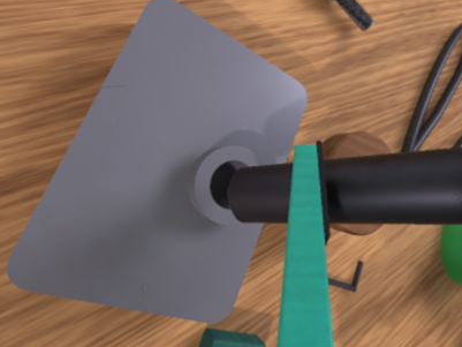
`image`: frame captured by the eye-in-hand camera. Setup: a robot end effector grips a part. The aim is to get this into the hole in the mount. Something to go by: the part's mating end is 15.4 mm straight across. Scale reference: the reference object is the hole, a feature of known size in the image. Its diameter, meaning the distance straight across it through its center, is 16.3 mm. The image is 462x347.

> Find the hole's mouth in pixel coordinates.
[233, 185]
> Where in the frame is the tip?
[239, 194]
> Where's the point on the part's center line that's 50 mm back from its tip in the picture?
[437, 186]
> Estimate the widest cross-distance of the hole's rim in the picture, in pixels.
50 px
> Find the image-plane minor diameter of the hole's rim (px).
45 px
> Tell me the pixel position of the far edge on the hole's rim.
[255, 189]
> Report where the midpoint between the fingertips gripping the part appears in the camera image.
[442, 160]
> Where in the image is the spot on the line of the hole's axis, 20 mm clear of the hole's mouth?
[262, 190]
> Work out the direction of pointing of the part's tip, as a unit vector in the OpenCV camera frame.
[-0.87, 0.11, 0.47]
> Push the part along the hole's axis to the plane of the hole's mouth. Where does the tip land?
[221, 190]
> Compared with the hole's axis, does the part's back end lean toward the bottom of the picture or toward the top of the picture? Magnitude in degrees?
up, 12.3°
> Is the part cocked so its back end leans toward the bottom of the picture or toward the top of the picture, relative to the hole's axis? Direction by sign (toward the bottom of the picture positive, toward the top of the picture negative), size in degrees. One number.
-12.3
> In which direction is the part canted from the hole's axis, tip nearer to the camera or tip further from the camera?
nearer
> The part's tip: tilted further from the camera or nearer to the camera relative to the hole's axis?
nearer
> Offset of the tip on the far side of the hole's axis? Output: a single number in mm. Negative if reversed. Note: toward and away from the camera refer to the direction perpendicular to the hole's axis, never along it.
-3.7
